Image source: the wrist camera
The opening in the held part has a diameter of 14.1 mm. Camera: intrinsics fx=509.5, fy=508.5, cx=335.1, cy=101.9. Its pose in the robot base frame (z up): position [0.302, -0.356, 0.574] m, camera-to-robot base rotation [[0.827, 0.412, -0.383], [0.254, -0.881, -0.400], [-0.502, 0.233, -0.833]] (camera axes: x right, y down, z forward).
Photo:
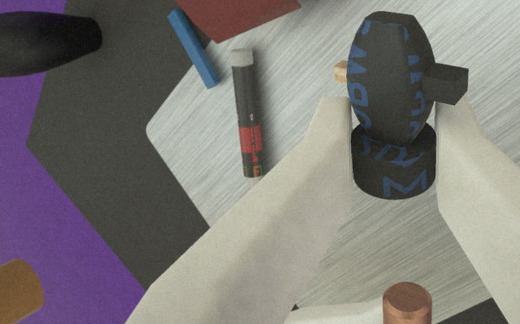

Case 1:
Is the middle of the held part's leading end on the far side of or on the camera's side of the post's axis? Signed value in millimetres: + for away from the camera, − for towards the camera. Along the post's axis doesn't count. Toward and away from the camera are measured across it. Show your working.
Leading end at [394, 174], post at [407, 296]
Gap along the axis ≈ 39.0 mm
Pushed straight on, it lands at [395, 292]
Its miss has a component of 3.2 px away from the camera
Scale that way ≈ 2.71 px/mm
Offset = 3.2 / 2.71 = 1.2 mm
Final answer: 1.2

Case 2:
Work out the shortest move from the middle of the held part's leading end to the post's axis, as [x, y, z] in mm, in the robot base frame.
[3.3, 0.9, -0.2]

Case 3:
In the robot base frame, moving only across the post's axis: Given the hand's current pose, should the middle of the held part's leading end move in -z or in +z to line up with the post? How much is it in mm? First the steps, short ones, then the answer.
Move right ≈ 3.2 mm, along [0.87, 0.31, -0.40]
Move away from the camera ≈ -1.2 mm, along [-0.42, 0.03, -0.90]
z: 3.2 × -0.4 + -1.2 × -0.9 = -0.2 mm
Final answer: -z, 0.2 mm

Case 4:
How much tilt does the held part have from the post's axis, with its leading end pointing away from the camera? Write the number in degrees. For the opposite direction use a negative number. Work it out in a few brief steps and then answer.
If it were straight, the held part would be seen about 58° from end-on
It's seen about 53° from end-on
Its back end leans 58 - 53 = 5° towards the camera, so its leading end points away from the camera
Final answer: 5

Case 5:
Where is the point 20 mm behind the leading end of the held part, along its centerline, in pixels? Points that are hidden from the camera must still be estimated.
[391, 104]

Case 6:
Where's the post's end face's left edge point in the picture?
[387, 295]

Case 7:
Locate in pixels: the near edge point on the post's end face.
[407, 312]

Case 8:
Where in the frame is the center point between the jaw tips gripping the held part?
[393, 134]

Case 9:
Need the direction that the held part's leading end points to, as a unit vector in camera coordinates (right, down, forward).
[0.08, 0.87, 0.48]

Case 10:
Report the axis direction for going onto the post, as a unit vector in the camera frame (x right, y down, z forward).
[0.06, 0.91, 0.41]

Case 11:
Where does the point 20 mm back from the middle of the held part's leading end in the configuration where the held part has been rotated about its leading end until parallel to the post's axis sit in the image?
[393, 100]

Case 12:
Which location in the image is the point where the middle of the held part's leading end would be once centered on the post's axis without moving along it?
[407, 176]

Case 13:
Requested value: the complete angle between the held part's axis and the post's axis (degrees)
5°
